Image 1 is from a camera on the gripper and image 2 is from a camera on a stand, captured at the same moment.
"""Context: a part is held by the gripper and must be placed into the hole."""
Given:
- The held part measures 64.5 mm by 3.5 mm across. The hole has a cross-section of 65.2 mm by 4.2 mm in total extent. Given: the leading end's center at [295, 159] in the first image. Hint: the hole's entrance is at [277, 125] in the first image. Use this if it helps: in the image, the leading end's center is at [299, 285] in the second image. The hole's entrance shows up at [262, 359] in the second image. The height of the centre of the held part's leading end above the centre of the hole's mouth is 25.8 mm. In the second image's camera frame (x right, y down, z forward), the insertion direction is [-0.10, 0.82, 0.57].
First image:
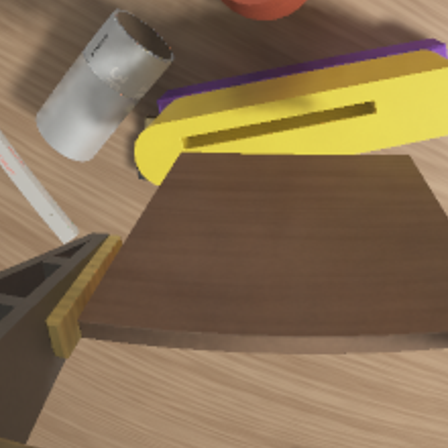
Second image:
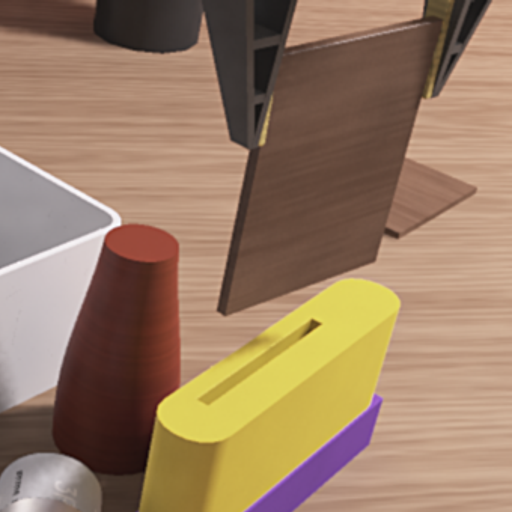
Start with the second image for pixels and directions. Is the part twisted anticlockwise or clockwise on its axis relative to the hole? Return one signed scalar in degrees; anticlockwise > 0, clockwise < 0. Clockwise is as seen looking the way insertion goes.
-12
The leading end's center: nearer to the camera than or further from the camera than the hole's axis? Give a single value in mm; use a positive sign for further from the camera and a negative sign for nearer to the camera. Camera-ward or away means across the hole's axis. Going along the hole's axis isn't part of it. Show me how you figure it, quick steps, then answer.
The second image: leading end at [299, 285], hole at [262, 359]
The first image: leading end at [295, 159], hole at [277, 125]
Let g be the gap along the axis, d the offset away from the second image's camera, and s the offset to the right in the second image
s ≈ 5.4 mm
In the second image it looks 23.5 mm out along the axis: 0.84 g + 0.54 d = 23.5
In the first image it looks 8.8 mm out along the axis: 0.28 g - 0.67 d + 0.69 s = 8.8
Solving: g = 25.9 mm, d = 3.2 mm
So: +3.2
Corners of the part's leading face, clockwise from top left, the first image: [181, 151], [409, 154], [408, 166], [181, 163]
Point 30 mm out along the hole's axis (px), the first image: [273, 157]
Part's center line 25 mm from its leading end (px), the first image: [295, 196]
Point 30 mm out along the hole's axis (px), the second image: [282, 275]
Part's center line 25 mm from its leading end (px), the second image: [317, 211]
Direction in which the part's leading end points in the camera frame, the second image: [-0.10, 0.82, 0.57]
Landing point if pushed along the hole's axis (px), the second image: [281, 357]
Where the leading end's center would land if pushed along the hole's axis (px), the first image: [295, 132]
